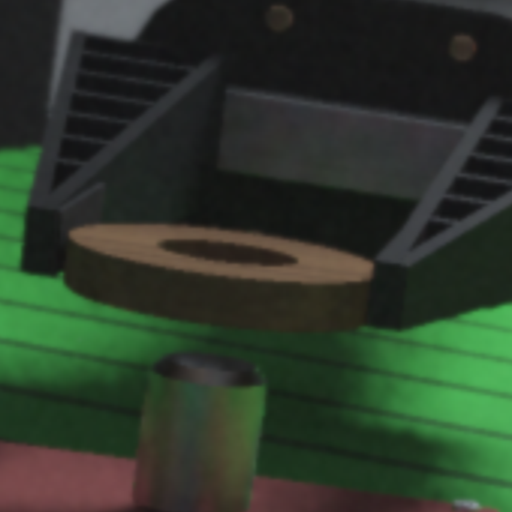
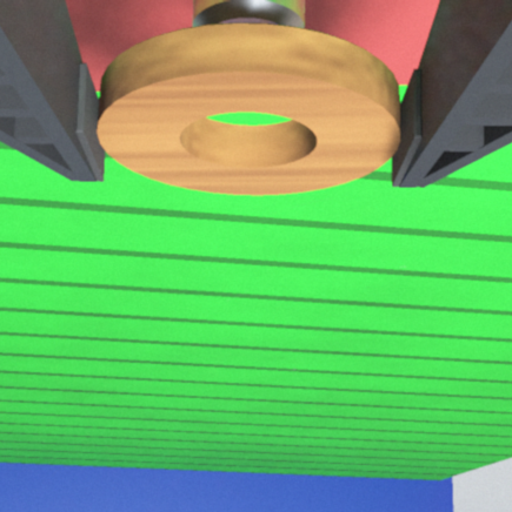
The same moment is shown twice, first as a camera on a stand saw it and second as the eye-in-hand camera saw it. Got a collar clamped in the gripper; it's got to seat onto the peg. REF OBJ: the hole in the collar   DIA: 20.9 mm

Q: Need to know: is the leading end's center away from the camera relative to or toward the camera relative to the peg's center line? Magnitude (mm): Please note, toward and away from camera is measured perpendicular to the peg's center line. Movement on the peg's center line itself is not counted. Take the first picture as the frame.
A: 0 mm
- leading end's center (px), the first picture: (221, 300)
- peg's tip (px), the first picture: (210, 361)
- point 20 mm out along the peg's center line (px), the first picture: (228, 230)
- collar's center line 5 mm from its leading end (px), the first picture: (225, 267)
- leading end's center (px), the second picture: (249, 97)
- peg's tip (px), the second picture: (248, 40)
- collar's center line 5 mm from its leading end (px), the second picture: (248, 127)
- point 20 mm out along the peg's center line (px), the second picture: (245, 159)
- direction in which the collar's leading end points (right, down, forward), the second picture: [0.03, -0.97, 0.25]
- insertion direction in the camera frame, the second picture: [0.02, -0.97, 0.25]
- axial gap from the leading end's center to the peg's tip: 9 mm
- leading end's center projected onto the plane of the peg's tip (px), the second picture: (250, 41)
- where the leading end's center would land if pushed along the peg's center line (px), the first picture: (212, 362)
